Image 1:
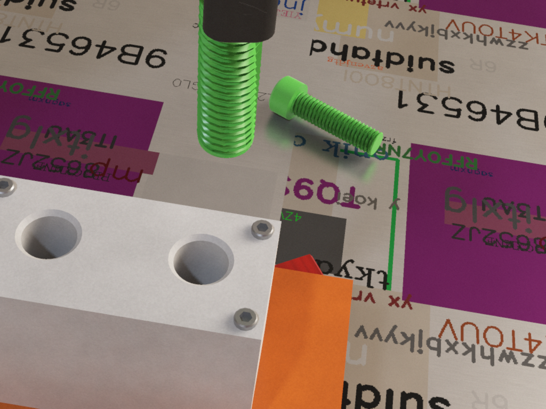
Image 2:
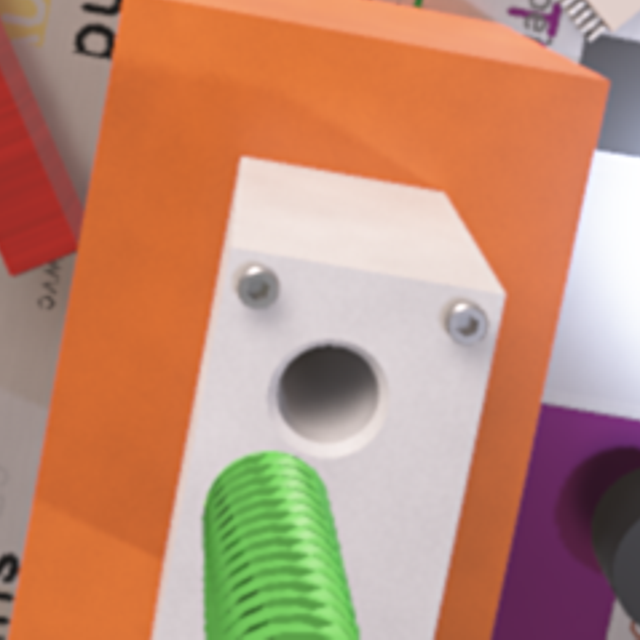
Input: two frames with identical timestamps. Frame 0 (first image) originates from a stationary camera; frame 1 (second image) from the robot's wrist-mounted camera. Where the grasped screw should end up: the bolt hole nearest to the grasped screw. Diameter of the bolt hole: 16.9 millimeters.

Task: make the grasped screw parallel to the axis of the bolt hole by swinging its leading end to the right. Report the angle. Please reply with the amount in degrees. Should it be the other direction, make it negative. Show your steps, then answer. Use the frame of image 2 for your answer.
Leading end at (265, 507)
20 mm back along its center line: (278, 610)
If it were straight, that would be at (264, 607)
The difference has a component of 13.7 px to the right
At about 9.43 px/mm, that's 13.7 / 9.43 = 1.5 mm
Its tail end leans asin(1.5 / 20) = 4° that way, so its leading end points to the left
So: 4
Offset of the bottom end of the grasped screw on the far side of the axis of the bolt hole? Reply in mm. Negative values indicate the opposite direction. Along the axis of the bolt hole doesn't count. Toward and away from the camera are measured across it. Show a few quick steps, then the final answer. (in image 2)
Image 2: leading end at (265, 507), bolt hole at (328, 398)
Image 1: leading end at (225, 137), bolt hole at (201, 259)
Let g be the gap along the axis, d the offset away from image 2's camera, and s the offset to the right in image 2
s ≈ -9.7 mm
In image 2 it looks 11.8 mm out along the axis: 0.42 g + 0.91 d + 0.05 s = 11.8
In image 1 it looks 33.8 mm out along the axis: 0.61 g - 0.08 d - 0.79 s = 33.8
Solving: g = 42.1 mm, d = -5.9 mm
So: -5.9
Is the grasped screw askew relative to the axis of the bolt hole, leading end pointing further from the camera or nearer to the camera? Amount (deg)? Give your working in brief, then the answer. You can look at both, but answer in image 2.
If it were straight, the grasped screw would be seen about 29° from end-on
It's seen about 31° from end-on
Its tail end leans 31 - 29 = 2° further from the camera, so its leading end points nearer to the camera
So: nearer, 2°
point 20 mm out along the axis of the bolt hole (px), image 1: (203, 216)
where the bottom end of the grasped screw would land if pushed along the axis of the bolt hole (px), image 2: (266, 368)
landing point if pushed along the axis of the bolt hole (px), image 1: (218, 233)
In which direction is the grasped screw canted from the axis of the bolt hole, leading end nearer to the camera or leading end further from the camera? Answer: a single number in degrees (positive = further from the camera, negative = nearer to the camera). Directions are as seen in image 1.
4
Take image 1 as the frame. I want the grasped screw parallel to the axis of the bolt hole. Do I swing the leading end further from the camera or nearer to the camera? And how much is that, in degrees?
nearer, 4°
